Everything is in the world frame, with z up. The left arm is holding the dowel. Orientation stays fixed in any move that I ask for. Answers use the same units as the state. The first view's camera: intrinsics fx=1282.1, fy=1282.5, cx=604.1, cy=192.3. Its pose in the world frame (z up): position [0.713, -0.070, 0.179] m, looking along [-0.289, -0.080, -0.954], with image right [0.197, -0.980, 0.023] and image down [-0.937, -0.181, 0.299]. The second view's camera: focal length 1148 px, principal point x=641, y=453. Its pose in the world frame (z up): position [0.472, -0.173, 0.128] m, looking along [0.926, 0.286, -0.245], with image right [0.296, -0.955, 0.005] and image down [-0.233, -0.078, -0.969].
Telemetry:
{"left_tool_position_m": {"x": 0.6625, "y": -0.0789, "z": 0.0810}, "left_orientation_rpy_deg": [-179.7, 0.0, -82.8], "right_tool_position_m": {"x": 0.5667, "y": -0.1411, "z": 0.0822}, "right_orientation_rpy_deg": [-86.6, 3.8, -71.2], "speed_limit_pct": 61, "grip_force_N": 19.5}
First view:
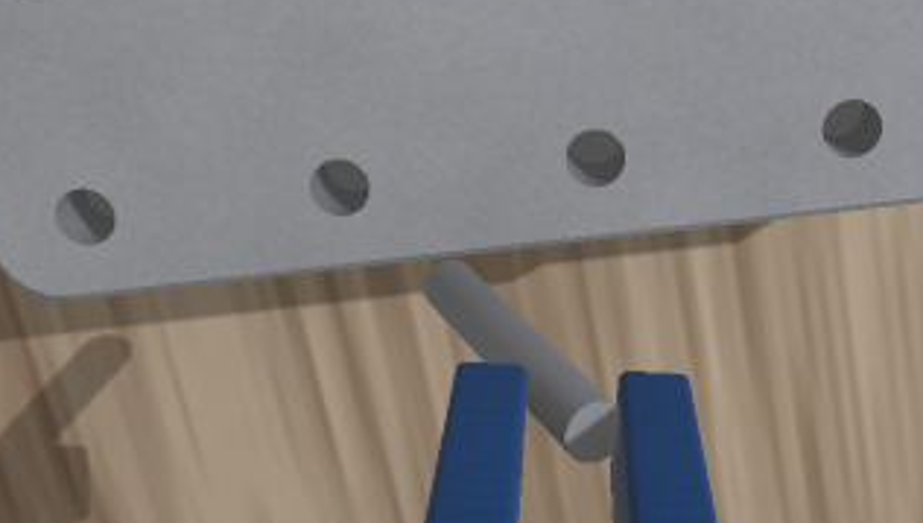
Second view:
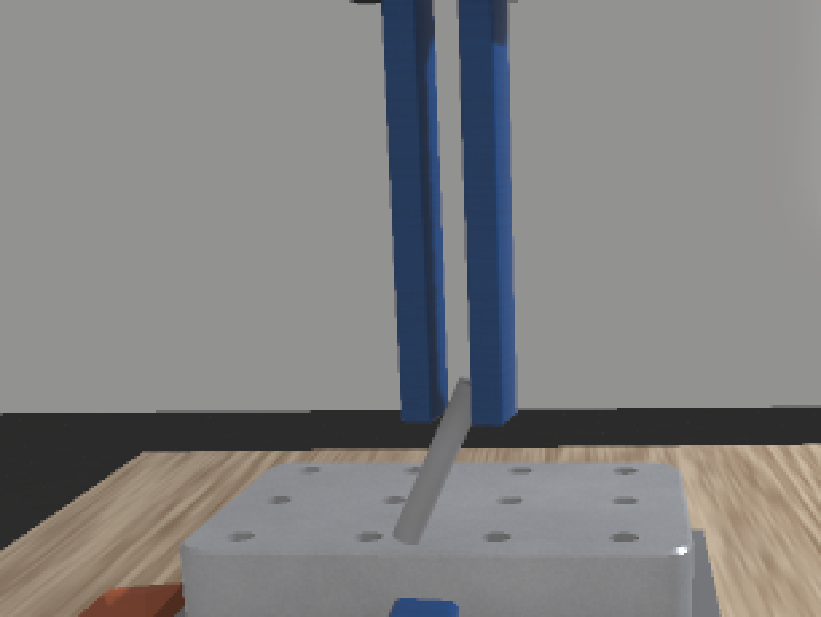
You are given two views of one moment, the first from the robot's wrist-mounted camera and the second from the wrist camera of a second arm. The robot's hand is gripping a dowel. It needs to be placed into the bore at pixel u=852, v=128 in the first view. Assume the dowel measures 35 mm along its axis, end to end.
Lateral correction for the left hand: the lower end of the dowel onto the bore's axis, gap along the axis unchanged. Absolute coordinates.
{"x": 0.6856, "y": -0.1163, "z": 0.0810}
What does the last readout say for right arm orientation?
[-86.6, 3.8, -71.2]
